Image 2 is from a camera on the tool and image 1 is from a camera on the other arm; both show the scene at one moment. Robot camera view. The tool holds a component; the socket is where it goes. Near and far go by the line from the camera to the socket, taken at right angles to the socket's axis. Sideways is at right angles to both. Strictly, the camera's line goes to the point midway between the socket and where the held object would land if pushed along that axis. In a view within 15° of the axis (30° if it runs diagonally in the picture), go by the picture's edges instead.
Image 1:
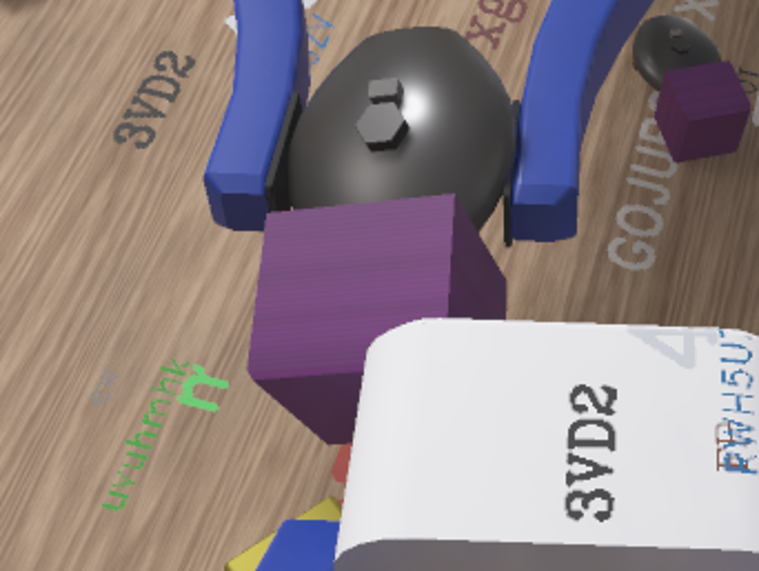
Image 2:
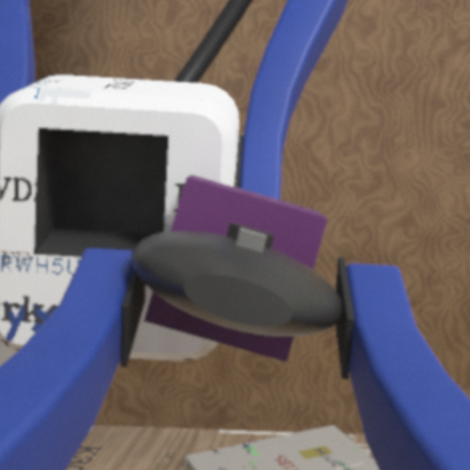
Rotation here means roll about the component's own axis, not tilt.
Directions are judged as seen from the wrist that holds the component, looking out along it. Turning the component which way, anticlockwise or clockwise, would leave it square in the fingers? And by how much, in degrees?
13 deg anticlockwise
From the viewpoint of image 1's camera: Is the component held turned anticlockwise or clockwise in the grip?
Anticlockwise
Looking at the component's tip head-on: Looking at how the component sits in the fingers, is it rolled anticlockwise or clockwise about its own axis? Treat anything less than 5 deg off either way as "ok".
Anticlockwise
